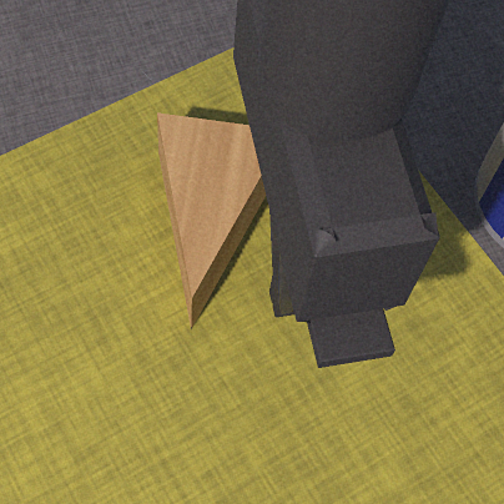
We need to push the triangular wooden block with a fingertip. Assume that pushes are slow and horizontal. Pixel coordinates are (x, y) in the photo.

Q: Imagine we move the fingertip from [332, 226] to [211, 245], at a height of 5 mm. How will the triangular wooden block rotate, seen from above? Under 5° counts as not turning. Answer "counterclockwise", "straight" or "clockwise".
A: clockwise
